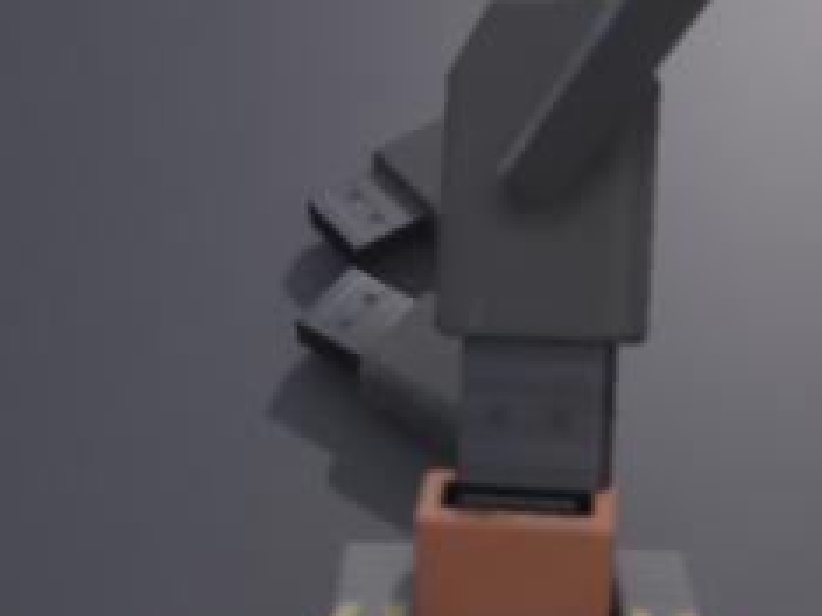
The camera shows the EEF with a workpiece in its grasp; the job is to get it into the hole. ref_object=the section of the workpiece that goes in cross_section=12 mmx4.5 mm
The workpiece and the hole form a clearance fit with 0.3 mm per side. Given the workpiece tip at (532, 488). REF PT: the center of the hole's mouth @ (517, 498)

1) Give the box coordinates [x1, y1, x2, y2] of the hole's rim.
[439, 479, 593, 517]

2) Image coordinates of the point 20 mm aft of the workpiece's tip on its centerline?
(545, 240)

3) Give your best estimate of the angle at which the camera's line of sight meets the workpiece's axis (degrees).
86.3

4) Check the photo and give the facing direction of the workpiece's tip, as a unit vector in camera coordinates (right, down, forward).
[-0.05, 1.00, 0.01]

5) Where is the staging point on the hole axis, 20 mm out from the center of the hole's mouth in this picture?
(525, 274)

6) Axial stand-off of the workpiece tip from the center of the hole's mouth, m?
0.0032 m

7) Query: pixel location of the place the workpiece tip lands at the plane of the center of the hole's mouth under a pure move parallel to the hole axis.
(531, 522)

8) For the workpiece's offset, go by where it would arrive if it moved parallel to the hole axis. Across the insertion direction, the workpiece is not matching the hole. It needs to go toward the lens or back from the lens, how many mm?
Back from the lens, 4.2 mm.

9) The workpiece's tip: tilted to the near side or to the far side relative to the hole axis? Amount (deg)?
23.9 degrees to the near side

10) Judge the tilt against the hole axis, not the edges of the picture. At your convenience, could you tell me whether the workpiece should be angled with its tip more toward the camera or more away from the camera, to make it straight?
Away

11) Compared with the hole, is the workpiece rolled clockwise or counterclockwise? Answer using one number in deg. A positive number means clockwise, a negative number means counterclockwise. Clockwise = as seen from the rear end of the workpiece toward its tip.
+14.2

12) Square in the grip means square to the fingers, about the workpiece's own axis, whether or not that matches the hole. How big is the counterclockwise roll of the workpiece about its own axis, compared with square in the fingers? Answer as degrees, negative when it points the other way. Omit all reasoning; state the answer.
-14.1

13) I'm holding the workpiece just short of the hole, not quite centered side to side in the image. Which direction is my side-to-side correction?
Leftward.

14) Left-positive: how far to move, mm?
1.2 mm
